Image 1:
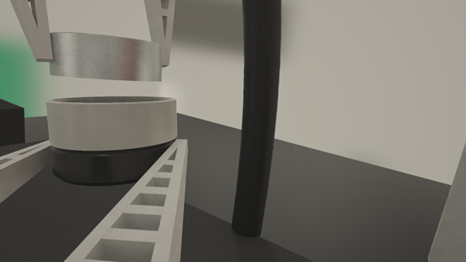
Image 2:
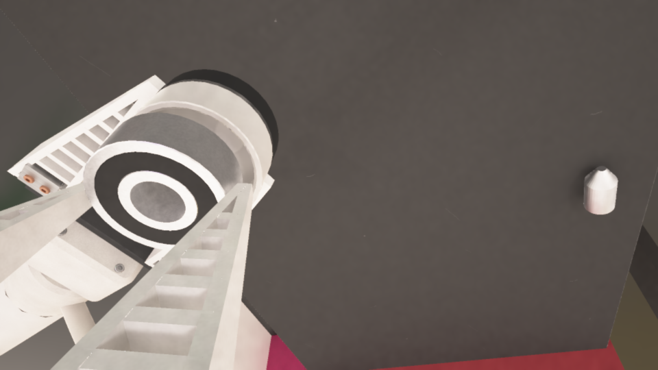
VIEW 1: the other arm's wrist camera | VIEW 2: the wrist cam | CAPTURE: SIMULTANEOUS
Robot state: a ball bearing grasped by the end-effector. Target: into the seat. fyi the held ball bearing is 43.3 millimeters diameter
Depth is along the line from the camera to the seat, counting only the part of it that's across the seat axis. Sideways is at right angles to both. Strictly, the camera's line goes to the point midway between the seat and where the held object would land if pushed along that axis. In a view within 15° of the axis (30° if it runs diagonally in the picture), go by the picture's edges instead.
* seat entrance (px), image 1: [116, 98]
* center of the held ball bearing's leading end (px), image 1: [109, 77]
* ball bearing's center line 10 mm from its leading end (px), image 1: [109, 53]
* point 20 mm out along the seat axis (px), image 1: [113, 50]
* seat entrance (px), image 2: [191, 168]
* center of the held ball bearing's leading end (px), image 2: [176, 171]
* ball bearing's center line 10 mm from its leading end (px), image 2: [165, 191]
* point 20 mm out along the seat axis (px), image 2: [167, 203]
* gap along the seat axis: 9 mm
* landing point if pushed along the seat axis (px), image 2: [187, 157]
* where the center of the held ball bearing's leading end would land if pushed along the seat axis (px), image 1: [110, 98]
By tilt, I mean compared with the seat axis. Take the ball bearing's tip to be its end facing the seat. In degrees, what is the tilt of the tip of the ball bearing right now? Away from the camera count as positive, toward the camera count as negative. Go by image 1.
+2.3°
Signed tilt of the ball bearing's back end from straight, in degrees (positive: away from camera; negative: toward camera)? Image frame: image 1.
-2.3°
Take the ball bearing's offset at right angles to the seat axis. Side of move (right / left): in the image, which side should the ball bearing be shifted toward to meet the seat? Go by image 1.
Right
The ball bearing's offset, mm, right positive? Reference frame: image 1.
-2 mm
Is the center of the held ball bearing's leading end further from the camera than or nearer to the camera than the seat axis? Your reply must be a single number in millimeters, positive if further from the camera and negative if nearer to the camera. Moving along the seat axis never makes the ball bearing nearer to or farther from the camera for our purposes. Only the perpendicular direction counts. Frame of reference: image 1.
4
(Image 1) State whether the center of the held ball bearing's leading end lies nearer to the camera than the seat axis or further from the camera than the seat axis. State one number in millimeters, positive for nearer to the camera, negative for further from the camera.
-4
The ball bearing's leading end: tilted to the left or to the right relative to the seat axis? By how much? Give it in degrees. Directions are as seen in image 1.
2.8° left
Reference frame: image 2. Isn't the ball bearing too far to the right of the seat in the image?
No
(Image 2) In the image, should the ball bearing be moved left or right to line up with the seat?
Right
